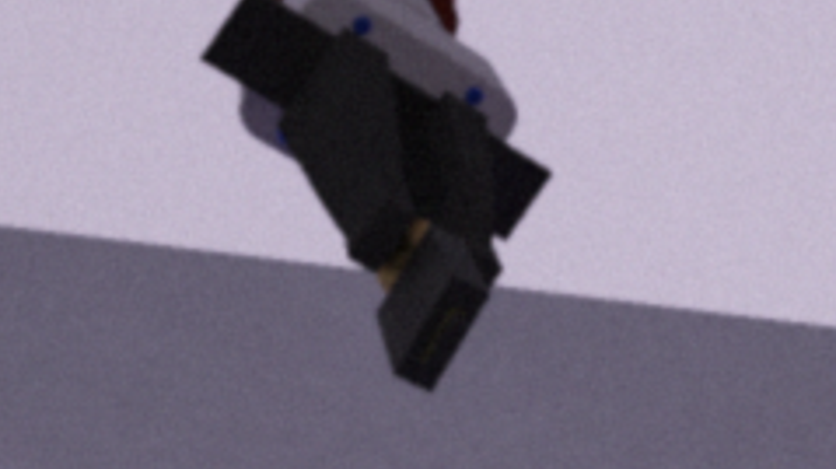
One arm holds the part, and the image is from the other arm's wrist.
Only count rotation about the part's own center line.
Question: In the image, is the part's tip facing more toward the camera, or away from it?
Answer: Toward
